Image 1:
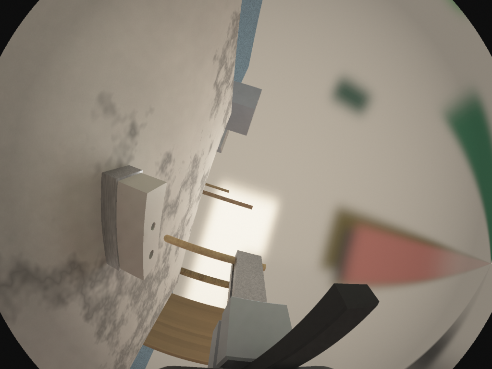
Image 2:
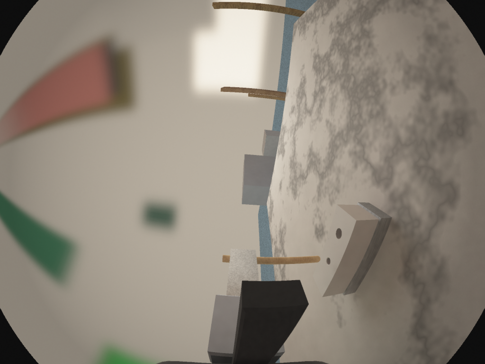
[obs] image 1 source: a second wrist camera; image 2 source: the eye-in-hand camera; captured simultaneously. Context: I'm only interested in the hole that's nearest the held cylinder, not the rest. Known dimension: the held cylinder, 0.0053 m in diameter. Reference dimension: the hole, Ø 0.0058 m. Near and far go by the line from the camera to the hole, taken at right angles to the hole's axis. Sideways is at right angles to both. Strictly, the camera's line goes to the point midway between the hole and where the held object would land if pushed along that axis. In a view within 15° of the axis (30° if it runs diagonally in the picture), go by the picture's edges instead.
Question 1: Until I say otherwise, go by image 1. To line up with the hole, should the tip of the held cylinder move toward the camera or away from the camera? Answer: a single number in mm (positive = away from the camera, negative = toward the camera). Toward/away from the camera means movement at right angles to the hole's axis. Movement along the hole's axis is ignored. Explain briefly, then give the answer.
Image 1: tip at (164, 237), hole at (153, 226)
Image 2: tip at (320, 258), hole at (328, 261)
Let g be the gap along the axis, d the offset away from image 1's camera, and s the offset downward in image 1
s ≈ 4.0 mm
In image 1 it looks 9.6 mm out along the axis: 0.94 g + 0.35 d - 0.01 s = 9.6
In image 2 it looks -2.6 mm across the axis (down is positive): -0.98 d - 0.17 s = -2.6
Solving: g = 9.5 mm, d = 2.0 mm
So: -2.0
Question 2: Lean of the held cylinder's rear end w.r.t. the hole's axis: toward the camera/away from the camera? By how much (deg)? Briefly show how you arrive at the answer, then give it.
If it were straight, the held cylinder would be seen about 74° from end-on
It's seen about 74° from end-on
Its rear end leans 74 - 74 = 0°
So: 0°
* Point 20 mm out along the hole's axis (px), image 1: (179, 236)
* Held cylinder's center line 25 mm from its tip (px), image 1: (197, 249)
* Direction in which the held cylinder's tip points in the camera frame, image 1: [-0.95, -0.31, -0.08]
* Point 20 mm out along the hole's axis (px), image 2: (306, 263)
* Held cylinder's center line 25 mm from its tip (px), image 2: (289, 260)
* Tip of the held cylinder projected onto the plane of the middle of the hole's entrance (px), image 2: (330, 257)
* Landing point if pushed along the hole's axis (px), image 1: (152, 232)
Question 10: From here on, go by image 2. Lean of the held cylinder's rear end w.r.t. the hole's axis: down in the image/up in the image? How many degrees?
0°
